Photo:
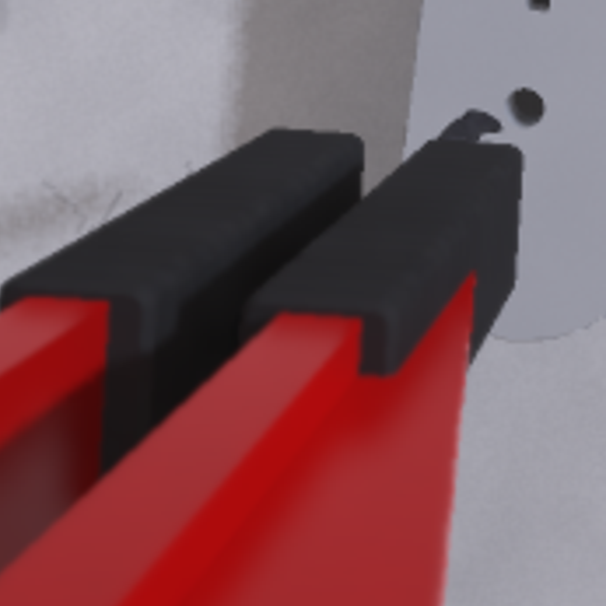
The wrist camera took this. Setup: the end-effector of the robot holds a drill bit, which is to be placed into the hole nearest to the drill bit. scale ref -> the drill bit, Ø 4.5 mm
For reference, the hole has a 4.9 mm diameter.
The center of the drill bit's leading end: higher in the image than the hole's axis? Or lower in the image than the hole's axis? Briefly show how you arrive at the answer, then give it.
Leading end at [483, 121], hole at [524, 108]
Gap along the axis ≈ 17.7 mm
Pushed straight in, it lands at [513, 91]
Its miss has a component of 16.4 px up in the image
Scale that way ≈ 8.11 px/mm
Offset = 16.4 / 8.11 = 2.0 mm
Answer: higher
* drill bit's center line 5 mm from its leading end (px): [473, 131]
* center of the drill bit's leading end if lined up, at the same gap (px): [495, 139]
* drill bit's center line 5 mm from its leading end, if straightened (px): [473, 131]
